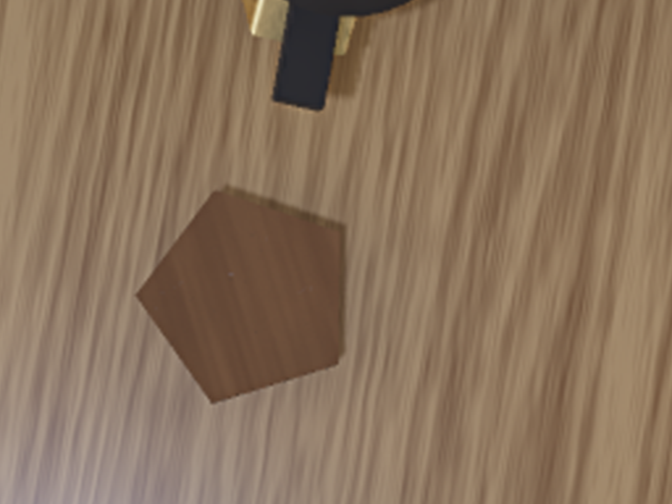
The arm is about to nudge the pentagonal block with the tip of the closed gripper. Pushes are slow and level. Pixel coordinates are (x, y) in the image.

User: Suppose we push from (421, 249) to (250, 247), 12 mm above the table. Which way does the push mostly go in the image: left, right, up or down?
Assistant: left

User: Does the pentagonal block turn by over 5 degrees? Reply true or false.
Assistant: true
